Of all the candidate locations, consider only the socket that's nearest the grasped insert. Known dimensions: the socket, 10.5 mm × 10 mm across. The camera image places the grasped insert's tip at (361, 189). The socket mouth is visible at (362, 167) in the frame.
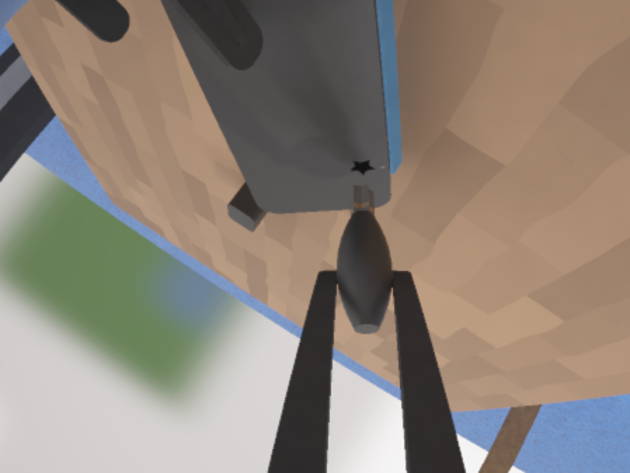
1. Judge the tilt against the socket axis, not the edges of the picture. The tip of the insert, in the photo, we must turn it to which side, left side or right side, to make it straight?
right
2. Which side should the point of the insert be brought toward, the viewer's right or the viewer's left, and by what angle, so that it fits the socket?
The viewer's right, 2°
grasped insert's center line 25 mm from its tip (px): (363, 244)
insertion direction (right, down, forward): [0.00, -0.92, 0.40]
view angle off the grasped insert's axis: 56°
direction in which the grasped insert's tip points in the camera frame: [-0.03, -0.92, 0.39]
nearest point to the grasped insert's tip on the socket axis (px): (362, 187)
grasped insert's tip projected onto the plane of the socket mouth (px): (361, 169)
